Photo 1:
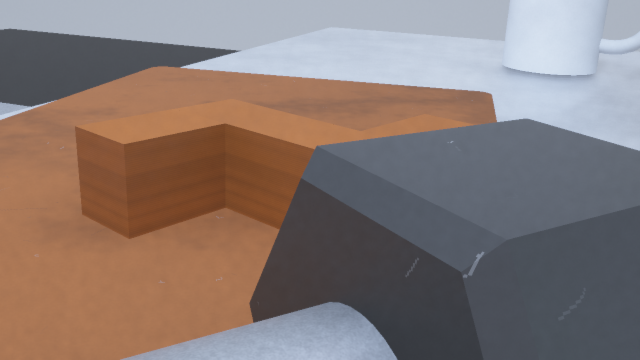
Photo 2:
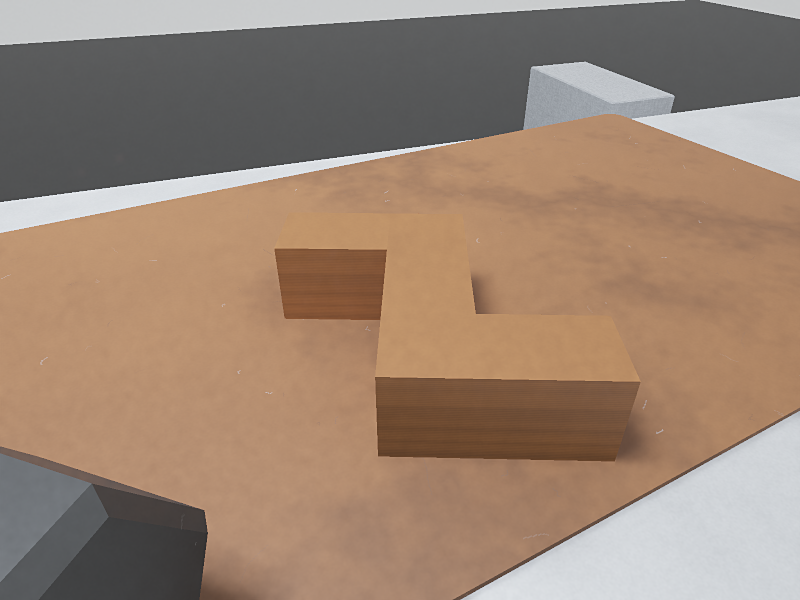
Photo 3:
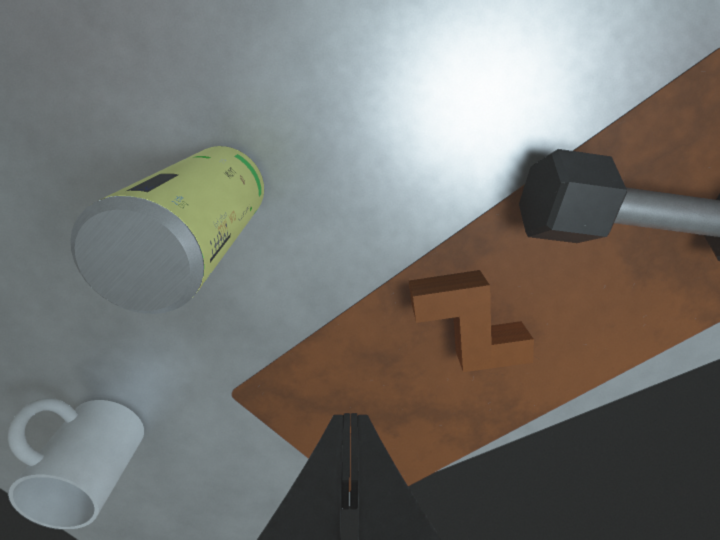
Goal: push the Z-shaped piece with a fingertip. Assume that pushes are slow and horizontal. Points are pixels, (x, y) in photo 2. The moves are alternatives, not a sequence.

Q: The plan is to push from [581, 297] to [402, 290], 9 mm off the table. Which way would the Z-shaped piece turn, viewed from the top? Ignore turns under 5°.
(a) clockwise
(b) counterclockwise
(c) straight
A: b

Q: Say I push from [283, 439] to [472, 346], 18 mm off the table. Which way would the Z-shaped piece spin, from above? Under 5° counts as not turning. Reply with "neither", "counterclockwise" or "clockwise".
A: counterclockwise

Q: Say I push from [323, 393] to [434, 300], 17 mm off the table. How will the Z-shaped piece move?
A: It slides, and turns counterclockwise by about 25° (seen from above).

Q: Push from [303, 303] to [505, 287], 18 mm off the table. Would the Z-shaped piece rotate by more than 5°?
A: Yes.

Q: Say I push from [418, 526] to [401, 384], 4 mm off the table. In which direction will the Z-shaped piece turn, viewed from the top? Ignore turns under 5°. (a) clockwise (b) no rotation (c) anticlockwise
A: a

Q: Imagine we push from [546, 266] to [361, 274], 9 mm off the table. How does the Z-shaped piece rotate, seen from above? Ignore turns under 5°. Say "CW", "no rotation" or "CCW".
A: CCW
